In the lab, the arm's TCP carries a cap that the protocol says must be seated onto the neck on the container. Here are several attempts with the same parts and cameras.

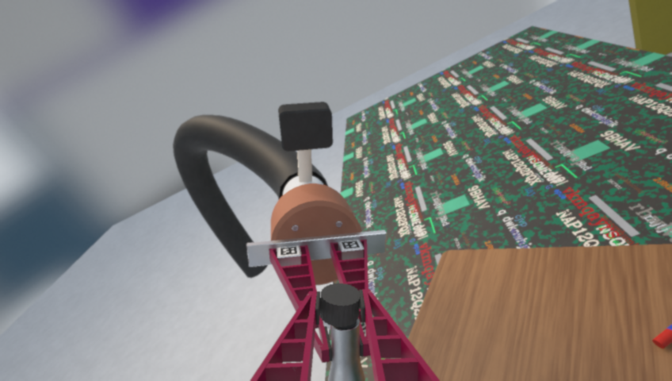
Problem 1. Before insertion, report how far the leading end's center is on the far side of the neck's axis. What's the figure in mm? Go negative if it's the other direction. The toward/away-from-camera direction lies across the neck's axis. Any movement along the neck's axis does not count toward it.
1

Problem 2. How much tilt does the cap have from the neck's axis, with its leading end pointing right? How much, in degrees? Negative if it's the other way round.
-5

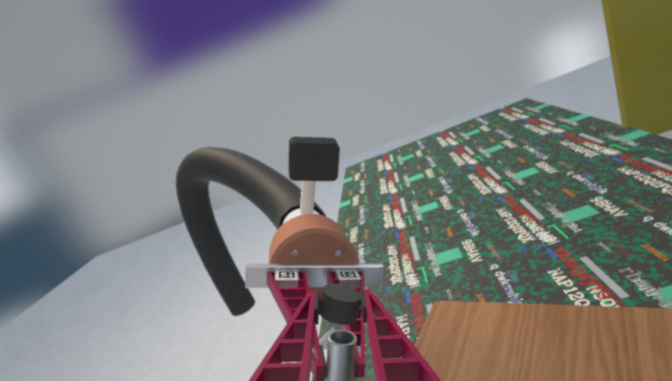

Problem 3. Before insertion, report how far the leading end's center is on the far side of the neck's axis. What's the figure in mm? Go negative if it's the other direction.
0

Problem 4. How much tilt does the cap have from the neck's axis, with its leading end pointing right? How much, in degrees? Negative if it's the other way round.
-8

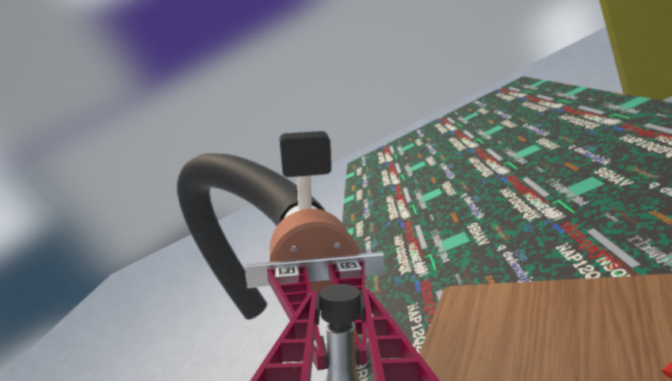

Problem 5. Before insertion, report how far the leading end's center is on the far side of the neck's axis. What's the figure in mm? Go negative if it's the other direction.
0

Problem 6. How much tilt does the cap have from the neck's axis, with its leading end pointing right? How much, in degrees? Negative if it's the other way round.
0

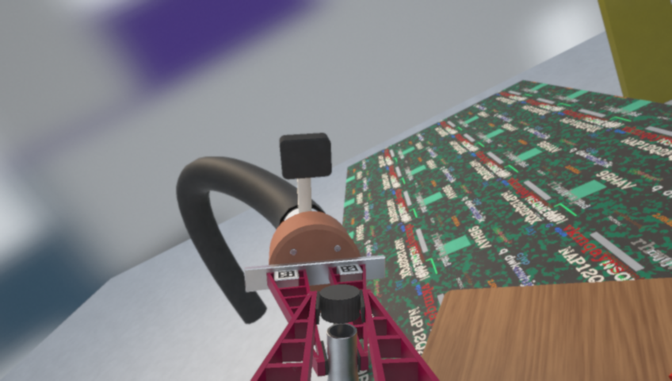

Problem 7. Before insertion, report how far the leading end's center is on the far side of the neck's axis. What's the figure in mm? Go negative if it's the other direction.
5

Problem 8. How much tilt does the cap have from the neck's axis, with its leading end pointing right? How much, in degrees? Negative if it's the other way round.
0

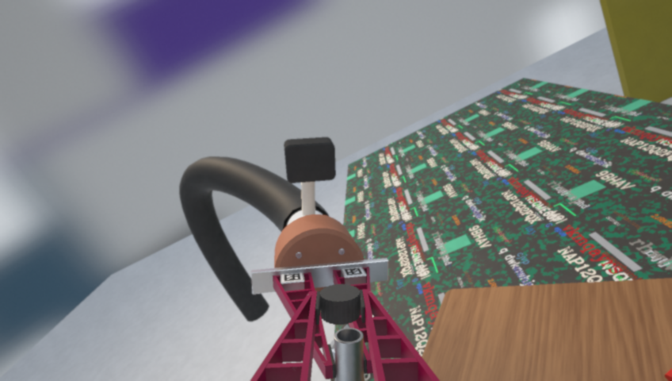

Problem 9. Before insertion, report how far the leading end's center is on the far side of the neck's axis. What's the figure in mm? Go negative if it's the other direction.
-1

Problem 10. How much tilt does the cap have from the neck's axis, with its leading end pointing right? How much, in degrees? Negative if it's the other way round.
0

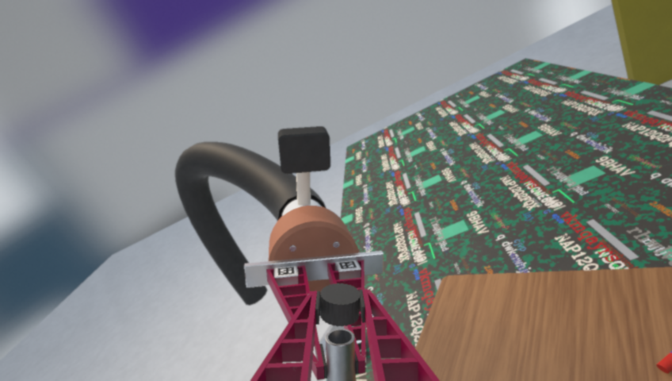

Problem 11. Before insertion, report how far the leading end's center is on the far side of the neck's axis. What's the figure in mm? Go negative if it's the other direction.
2

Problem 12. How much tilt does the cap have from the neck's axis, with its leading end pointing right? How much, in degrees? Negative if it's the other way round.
-4

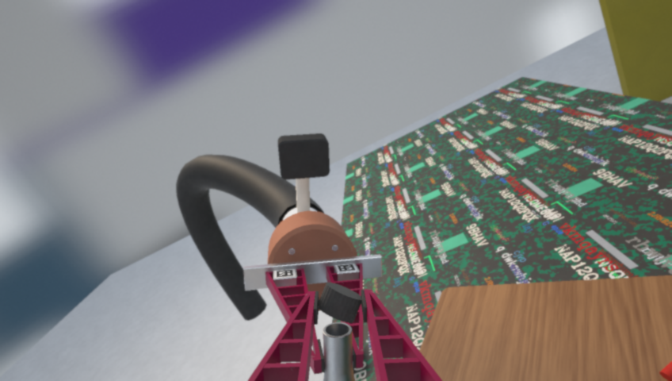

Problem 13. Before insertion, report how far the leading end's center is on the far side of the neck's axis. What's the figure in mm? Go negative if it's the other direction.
-2

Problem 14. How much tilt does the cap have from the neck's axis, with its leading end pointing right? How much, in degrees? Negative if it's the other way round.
-25
